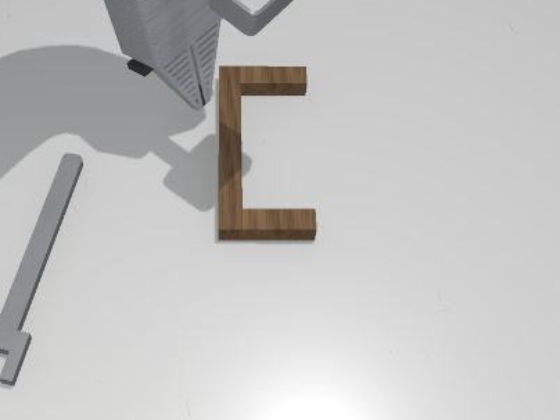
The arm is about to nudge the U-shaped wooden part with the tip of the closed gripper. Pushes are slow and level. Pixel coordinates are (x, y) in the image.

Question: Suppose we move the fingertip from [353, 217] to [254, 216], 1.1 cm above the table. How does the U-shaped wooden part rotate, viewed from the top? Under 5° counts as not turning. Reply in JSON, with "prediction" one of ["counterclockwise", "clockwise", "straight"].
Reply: {"prediction": "clockwise"}
